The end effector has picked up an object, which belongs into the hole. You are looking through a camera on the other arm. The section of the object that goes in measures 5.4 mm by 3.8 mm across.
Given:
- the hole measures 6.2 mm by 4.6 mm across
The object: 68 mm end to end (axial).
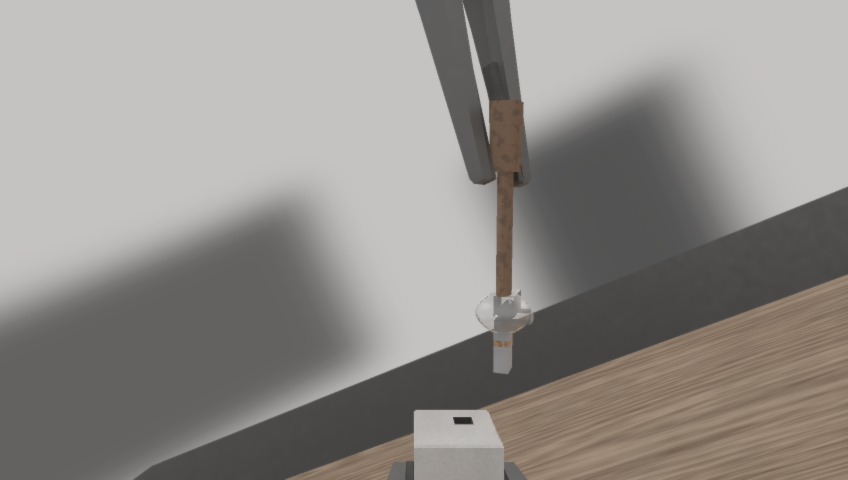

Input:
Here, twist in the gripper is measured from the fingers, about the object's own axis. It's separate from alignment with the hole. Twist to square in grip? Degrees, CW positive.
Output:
+31°

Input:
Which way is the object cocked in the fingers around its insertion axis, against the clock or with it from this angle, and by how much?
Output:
Against the clock, 31°

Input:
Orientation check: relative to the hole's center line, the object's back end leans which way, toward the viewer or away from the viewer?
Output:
toward

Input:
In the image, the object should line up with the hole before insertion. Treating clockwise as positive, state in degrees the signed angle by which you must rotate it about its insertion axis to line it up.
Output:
-18°

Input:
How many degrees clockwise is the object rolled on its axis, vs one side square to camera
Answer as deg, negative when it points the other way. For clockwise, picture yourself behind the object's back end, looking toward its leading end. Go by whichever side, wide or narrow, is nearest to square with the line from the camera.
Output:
+10

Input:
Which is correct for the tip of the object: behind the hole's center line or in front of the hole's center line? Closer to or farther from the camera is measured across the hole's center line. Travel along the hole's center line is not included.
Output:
behind

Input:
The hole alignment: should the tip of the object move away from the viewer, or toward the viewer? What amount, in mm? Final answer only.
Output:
10 mm toward

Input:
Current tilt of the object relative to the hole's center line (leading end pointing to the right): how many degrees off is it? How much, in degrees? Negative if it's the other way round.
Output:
-1

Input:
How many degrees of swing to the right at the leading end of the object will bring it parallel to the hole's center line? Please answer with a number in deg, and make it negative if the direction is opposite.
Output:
+1
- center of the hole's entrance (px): [463, 420]
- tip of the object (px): [502, 370]
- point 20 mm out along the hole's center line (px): [463, 338]
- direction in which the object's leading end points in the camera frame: [0.00, 0.99, 0.11]

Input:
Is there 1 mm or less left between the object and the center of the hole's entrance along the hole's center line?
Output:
no
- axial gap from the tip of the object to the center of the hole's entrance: 10 mm
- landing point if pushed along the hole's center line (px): [502, 410]
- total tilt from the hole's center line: 7 degrees
